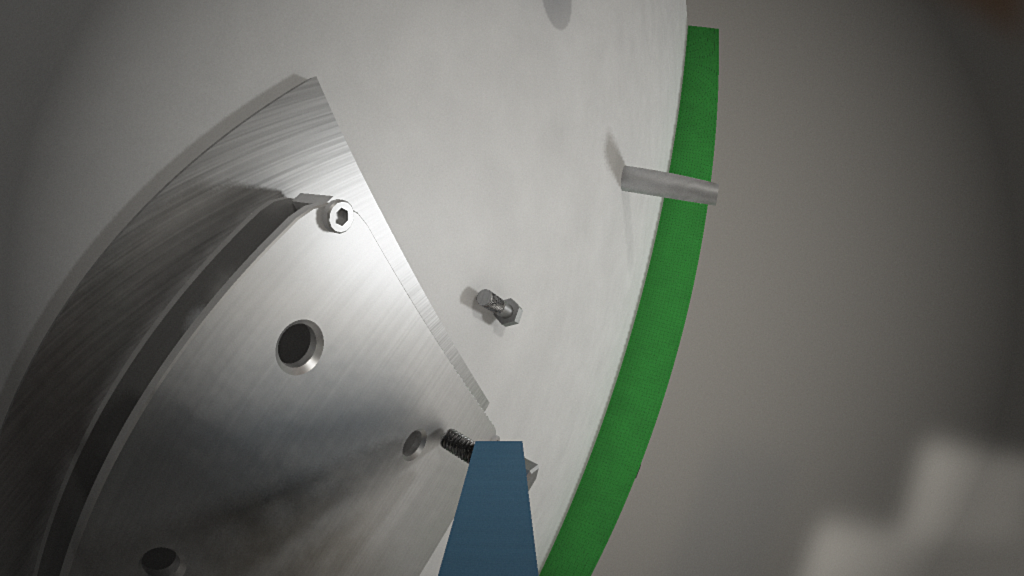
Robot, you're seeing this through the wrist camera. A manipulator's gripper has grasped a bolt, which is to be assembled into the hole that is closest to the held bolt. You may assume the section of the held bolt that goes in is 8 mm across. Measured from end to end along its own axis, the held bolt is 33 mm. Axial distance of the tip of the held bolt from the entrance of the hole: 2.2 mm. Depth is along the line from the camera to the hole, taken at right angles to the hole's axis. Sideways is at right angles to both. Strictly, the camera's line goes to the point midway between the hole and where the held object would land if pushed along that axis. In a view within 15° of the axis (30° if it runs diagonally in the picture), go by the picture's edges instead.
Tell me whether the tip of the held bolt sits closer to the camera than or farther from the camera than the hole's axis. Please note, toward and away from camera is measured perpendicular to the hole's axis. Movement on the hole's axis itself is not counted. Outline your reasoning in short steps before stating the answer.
Tip at (446, 437), hole at (414, 445)
Gap along the axis ≈ 2.2 mm
Pushed straight in, it lands at (441, 434)
Its miss has a component of 18.7 px farther from the camera
Scale that way ≈ 1.48 px/mm
Offset = 18.7 / 1.48 = 12.6 mm
Final answer: Farther

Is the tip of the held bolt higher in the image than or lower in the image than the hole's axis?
Higher

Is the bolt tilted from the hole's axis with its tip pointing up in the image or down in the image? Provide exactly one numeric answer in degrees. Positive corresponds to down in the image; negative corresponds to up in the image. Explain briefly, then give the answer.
Tip at (446, 437)
30 mm back along its center line: (521, 480)
If it were straight, that would be at (523, 474)
The difference has a component of 7.0 px down in the image
At about 3.08 px/mm, that's 7.0 / 3.08 = 2.3 mm
Its back end leans asin(2.3 / 30) = 4° that way, so its tip points up in the image
Final answer: -4

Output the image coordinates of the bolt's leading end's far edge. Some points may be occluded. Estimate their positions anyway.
(450, 439)

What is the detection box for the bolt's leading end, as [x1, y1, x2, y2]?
[439, 428, 453, 446]

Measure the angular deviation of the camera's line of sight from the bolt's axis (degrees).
65 degrees

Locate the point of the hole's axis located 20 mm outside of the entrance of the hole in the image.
(466, 473)

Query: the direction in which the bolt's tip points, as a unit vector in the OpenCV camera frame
[-0.84, -0.30, 0.44]

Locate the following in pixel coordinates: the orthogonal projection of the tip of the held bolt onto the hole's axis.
(420, 448)
